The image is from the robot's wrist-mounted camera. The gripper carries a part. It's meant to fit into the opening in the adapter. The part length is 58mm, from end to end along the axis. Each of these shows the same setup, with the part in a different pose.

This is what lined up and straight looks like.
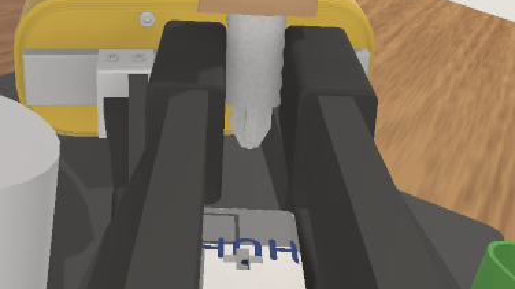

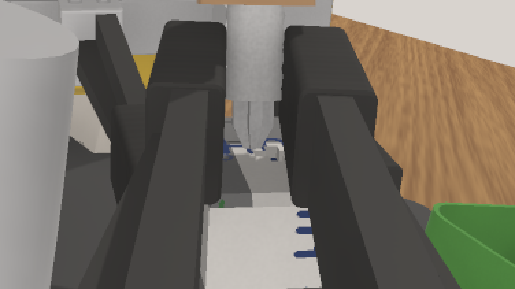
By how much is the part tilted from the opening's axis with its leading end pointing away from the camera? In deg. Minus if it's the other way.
-9
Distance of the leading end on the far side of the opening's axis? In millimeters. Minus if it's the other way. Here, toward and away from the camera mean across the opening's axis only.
-2
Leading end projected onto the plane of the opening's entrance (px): [251, 154]

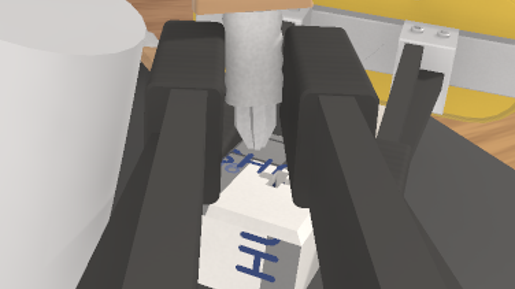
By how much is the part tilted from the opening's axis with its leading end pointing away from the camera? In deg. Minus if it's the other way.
-5
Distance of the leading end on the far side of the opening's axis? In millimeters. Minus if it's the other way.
-14
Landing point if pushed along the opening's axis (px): [247, 209]

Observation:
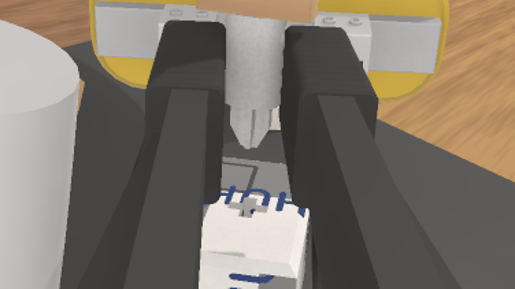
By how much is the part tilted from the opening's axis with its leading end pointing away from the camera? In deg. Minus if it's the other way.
0
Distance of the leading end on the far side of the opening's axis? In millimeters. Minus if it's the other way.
-3
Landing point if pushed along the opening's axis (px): [245, 216]

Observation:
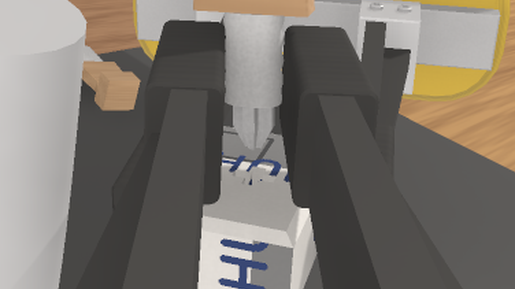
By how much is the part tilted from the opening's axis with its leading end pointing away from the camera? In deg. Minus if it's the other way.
-1
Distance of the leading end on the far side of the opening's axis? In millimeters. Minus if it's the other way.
+5
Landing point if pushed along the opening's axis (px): [252, 164]

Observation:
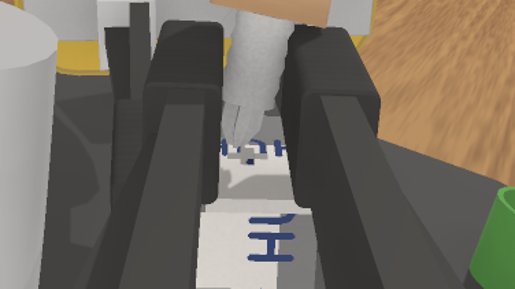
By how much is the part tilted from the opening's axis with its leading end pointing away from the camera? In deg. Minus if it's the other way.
-1
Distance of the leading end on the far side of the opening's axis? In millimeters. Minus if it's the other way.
-4
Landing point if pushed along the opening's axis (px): [234, 163]

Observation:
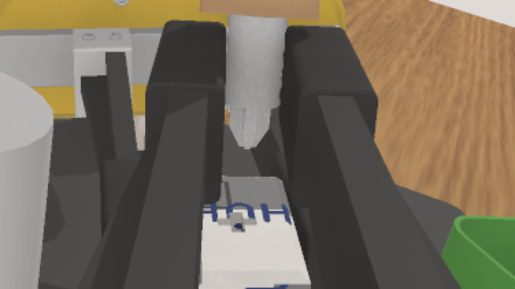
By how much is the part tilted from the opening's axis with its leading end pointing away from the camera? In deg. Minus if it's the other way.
+1
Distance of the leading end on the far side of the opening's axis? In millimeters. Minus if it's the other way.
-4
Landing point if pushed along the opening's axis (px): [242, 231]

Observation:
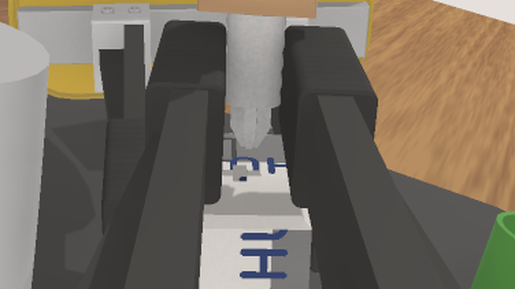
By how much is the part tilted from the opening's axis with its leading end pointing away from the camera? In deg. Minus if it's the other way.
+2
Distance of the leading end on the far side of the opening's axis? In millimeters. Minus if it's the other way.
-1
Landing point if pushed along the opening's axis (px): [248, 176]
